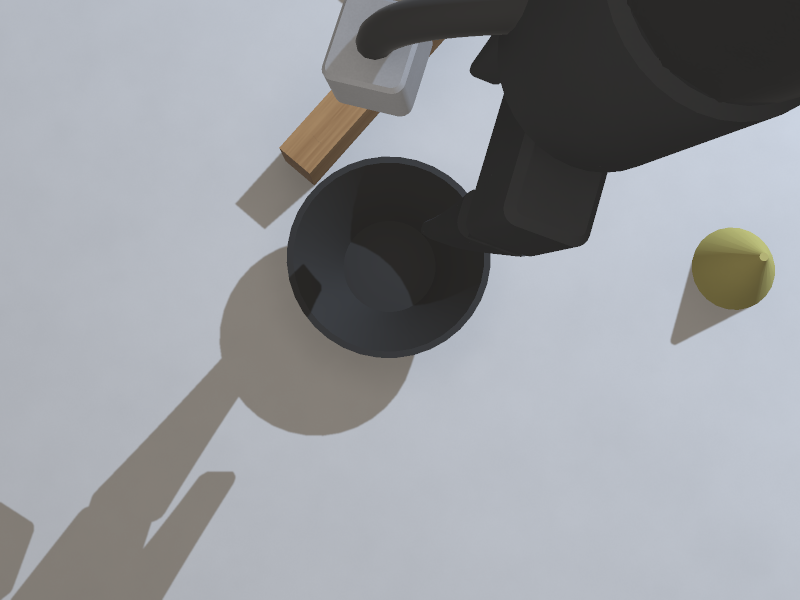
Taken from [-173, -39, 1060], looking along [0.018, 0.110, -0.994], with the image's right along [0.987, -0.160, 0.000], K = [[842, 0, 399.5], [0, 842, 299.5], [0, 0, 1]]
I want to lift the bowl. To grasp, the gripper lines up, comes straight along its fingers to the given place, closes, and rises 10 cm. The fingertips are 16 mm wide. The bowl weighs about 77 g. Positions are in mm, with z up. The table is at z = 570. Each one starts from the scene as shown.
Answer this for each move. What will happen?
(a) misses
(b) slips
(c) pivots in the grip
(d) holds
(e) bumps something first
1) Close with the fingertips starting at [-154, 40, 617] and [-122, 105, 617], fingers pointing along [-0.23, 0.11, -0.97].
a
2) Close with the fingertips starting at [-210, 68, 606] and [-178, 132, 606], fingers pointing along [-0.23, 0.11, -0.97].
e
